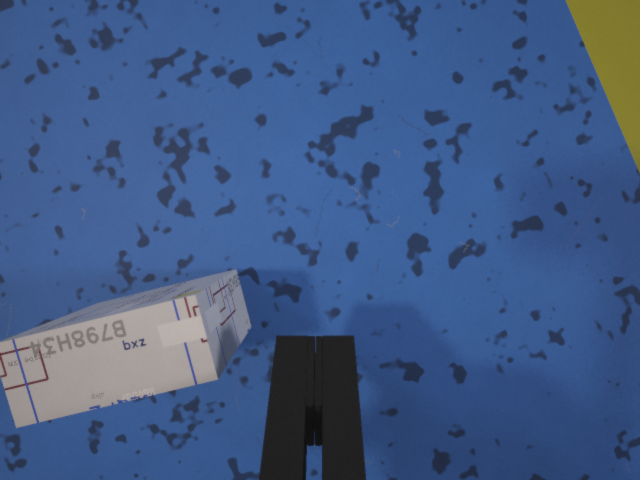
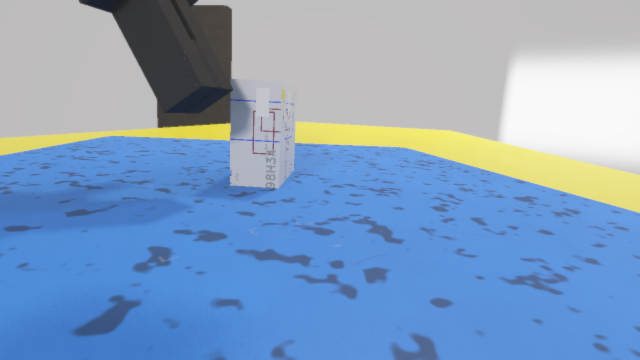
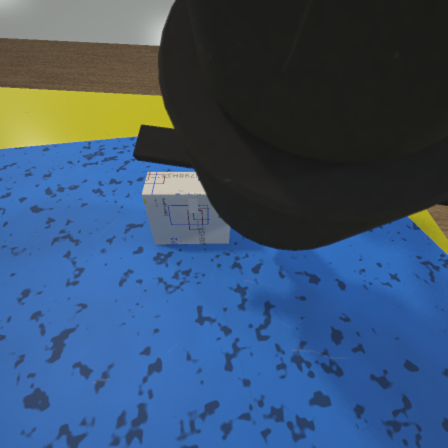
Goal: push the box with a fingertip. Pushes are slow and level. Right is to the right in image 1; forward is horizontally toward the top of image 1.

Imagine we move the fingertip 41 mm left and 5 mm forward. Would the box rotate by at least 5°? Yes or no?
No

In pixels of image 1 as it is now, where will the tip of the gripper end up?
[191, 342]
